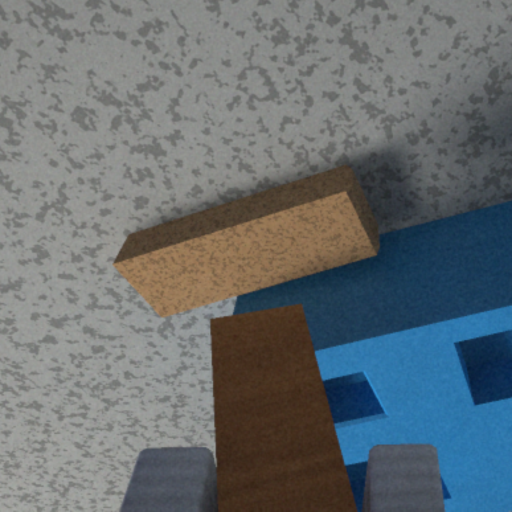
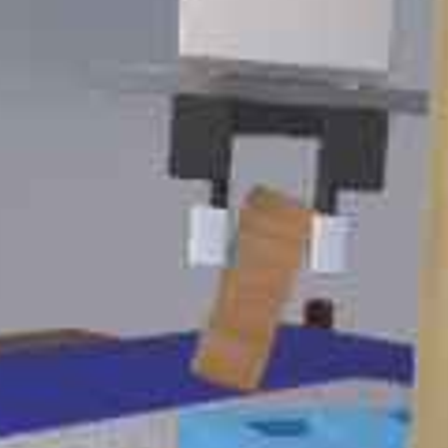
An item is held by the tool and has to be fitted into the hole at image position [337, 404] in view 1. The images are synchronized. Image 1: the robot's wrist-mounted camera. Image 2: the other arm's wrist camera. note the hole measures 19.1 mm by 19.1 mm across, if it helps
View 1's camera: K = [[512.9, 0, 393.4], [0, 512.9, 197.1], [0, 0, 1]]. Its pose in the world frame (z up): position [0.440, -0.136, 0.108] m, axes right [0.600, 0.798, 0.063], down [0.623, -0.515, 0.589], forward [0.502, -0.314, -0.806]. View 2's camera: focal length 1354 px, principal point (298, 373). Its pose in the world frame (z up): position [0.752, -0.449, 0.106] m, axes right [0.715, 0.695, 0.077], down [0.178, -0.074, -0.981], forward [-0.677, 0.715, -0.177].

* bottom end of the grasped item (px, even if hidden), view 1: (259, 339)
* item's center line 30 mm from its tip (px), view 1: (279, 474)
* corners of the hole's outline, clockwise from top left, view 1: (286, 391), (362, 374), (385, 416), (315, 431)
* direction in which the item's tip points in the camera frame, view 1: [-0.32, -0.48, 0.81]
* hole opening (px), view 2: (289, 426)
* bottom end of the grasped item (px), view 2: (221, 383)
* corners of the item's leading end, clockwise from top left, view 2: (193, 372), (247, 389), (250, 394), (194, 376)
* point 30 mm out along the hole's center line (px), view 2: (298, 304)
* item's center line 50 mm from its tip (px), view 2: (281, 203)
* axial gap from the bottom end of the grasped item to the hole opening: 3.9 mm
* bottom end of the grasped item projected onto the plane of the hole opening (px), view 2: (220, 397)
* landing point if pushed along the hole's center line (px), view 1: (261, 324)
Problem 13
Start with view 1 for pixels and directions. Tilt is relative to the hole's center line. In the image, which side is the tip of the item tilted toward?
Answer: Left
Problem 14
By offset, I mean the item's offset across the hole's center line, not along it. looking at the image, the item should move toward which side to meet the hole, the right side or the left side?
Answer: the right side
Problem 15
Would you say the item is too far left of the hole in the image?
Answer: Yes
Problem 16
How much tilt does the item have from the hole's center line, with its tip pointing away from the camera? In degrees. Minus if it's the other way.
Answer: 8
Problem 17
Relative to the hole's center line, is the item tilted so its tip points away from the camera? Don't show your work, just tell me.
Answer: yes
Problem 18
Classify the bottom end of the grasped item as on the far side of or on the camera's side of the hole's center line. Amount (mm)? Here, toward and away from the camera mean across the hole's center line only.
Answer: camera's side, 28.3 mm
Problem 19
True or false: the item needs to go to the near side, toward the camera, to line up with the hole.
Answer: False
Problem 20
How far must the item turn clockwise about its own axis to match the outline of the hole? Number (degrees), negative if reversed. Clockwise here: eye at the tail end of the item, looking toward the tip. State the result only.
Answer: -21
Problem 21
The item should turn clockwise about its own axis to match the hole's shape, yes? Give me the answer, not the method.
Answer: no
